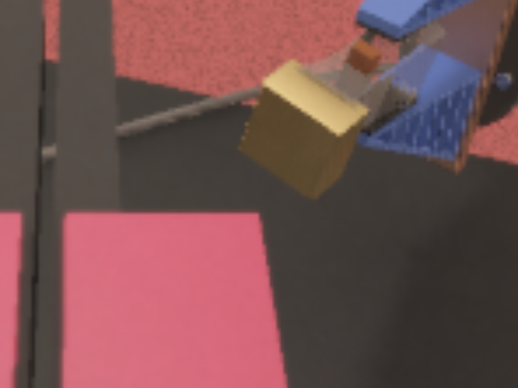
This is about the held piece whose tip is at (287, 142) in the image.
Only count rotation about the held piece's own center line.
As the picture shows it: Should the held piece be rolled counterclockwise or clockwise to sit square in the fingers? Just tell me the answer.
Counterclockwise
